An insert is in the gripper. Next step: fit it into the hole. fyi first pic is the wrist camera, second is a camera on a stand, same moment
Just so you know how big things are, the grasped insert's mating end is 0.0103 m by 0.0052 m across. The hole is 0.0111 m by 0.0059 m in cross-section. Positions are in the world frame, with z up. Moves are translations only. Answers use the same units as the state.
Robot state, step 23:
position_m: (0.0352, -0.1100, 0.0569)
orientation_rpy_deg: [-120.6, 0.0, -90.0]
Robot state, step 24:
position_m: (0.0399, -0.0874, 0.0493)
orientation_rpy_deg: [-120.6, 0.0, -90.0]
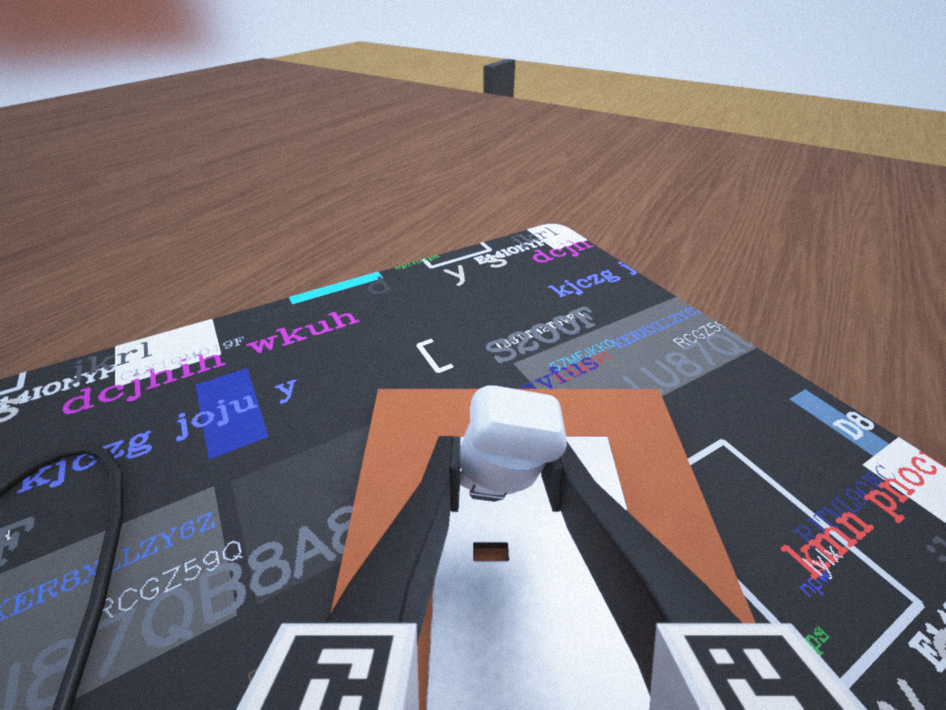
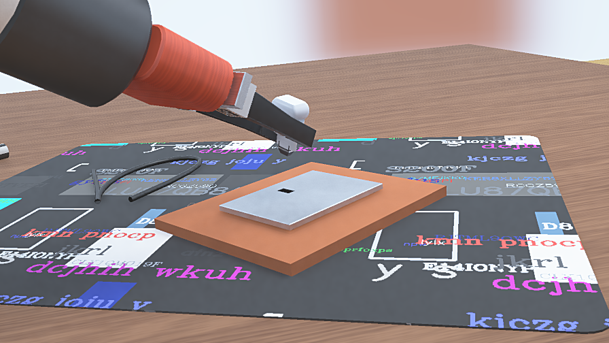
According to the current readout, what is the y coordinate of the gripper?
-0.0874

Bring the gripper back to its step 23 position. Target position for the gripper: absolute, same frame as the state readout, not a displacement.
(0.0352, -0.1100, 0.0569)

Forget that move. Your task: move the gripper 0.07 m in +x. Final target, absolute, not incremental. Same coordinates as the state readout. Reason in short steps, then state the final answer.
Now at (0.0399, -0.0874, 0.0493)
Move by (0.0700, 0.0000, 0.0000)
x: 0.0399 + 0.0700 = 0.1099
y: -0.0874 + 0.0000 = -0.0874
z: 0.0493 + 0.0000 = 0.0493
Answer: (0.1099, -0.0874, 0.0493)
